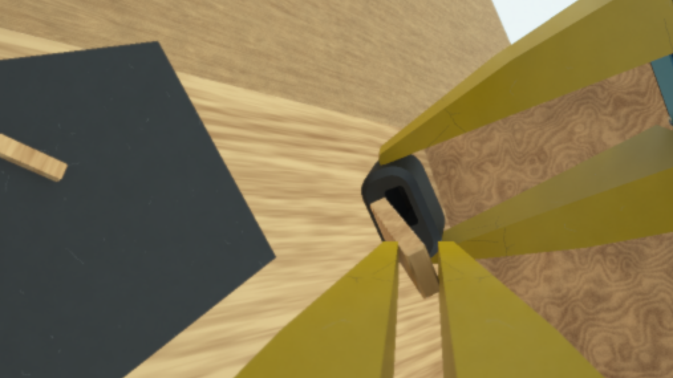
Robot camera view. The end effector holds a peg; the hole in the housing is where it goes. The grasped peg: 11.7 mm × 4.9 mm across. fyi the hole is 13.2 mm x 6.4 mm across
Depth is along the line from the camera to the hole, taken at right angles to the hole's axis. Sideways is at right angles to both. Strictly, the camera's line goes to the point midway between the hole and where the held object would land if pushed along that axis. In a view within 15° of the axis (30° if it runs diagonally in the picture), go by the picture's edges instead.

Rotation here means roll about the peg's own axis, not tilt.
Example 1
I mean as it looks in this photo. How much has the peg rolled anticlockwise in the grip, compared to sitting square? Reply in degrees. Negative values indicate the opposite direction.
+22
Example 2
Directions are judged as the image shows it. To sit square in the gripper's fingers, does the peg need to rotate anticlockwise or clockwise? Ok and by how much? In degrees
clockwise, 22 degrees
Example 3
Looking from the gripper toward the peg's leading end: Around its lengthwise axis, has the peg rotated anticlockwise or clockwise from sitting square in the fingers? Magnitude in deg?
anticlockwise, 22 degrees
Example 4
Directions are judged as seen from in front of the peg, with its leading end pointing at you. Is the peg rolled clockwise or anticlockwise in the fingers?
clockwise
